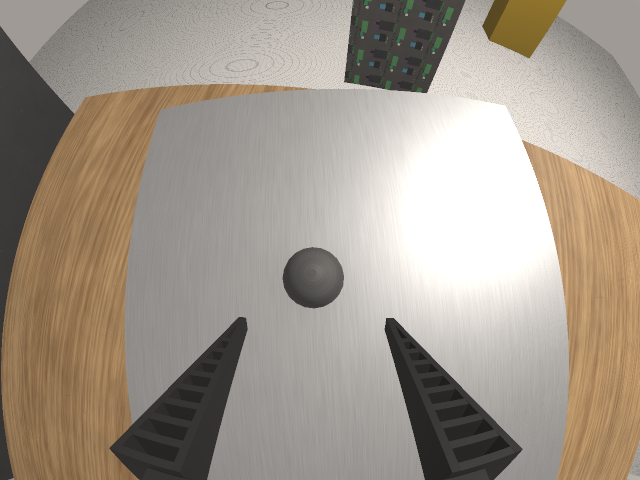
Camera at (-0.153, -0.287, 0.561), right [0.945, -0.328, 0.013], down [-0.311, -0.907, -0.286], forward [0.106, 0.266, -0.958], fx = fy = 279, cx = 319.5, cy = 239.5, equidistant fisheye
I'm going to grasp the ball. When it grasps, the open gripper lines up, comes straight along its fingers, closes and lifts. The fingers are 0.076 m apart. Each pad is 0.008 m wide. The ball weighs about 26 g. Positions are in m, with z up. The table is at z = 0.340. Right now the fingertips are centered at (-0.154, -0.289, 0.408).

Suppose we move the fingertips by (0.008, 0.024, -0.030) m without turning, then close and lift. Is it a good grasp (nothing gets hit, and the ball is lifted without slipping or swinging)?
No.

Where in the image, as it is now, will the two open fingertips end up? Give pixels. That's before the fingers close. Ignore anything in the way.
(258, 285) and (372, 285)

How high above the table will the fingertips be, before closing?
0.037 m

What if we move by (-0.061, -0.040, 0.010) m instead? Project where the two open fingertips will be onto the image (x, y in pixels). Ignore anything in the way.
(169, 416) and (304, 433)

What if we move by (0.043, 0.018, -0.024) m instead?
(311, 275) and (424, 274)

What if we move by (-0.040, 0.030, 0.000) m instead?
(172, 292) and (298, 298)

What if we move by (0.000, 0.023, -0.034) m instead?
(249, 290) and (361, 291)

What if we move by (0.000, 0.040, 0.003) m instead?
(226, 254) and (360, 255)

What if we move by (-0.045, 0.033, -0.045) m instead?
(194, 297) and (293, 301)

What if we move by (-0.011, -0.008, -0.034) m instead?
(247, 339) and (362, 340)

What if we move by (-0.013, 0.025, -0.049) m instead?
(237, 295) and (340, 297)
